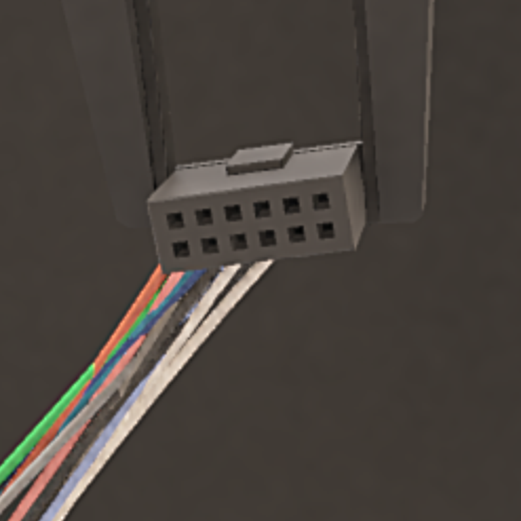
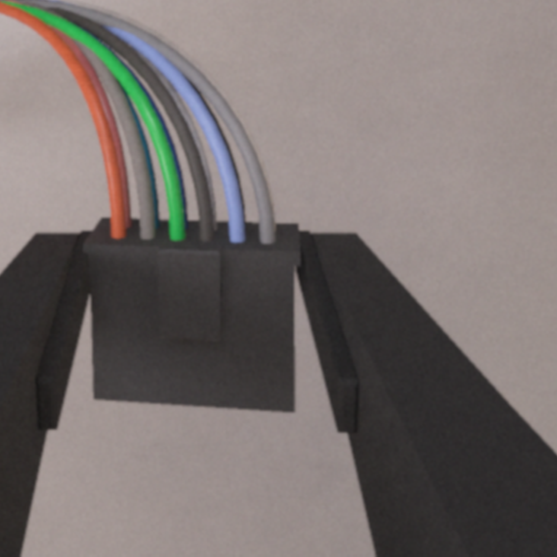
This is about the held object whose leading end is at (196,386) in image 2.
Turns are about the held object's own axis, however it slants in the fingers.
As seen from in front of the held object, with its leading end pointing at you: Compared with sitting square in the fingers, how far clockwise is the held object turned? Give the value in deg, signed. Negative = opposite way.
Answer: -6
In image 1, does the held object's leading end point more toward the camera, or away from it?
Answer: toward
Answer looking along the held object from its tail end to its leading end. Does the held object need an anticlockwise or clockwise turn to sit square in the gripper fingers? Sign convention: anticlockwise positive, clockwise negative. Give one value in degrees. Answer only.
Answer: 6
